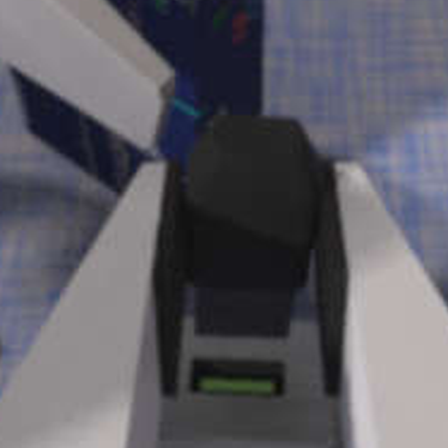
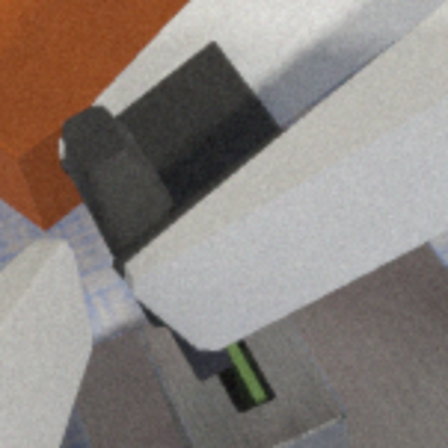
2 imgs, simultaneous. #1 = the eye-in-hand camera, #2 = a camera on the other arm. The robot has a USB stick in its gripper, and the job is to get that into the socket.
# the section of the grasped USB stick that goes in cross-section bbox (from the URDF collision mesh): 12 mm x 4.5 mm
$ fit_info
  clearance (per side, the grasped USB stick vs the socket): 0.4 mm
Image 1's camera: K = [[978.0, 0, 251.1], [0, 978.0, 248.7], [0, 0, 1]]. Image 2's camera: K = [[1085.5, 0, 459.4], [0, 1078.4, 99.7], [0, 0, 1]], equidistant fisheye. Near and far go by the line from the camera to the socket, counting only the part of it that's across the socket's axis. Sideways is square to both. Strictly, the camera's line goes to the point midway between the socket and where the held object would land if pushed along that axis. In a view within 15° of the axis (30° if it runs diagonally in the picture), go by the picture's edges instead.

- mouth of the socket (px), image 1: (237, 376)
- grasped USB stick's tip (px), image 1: (241, 324)
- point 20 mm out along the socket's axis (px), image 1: (235, 301)
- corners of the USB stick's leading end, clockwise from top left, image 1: (195, 308), (287, 311), (288, 340), (194, 337)
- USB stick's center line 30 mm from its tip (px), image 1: (255, 158)
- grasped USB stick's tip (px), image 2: (197, 341)
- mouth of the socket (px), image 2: (237, 369)
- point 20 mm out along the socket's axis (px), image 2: (208, 264)
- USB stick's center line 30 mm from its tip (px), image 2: (106, 162)
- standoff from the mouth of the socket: 7.7 mm
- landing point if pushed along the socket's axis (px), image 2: (208, 378)
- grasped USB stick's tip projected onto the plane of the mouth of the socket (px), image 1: (242, 351)

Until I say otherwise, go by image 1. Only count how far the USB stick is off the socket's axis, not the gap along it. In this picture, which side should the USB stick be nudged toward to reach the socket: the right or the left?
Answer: It should be nudged toward the left.

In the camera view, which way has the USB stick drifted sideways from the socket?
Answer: To the right

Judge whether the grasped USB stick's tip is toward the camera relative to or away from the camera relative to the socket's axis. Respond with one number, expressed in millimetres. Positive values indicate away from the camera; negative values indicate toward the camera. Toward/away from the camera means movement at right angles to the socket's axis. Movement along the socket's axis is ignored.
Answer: 3.7

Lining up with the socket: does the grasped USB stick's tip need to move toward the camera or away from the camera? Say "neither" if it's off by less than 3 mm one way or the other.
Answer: toward

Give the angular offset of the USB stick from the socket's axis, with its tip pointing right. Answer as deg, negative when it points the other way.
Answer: -3.5

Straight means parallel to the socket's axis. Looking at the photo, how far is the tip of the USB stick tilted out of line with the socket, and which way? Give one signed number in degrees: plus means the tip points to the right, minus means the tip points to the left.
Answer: -3.5°

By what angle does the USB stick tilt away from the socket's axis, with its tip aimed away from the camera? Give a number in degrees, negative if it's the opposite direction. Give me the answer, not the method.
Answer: -6.4

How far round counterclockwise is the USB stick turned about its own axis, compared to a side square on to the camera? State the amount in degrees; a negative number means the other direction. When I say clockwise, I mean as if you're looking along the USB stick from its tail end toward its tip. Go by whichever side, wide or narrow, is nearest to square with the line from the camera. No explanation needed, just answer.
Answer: 4.0
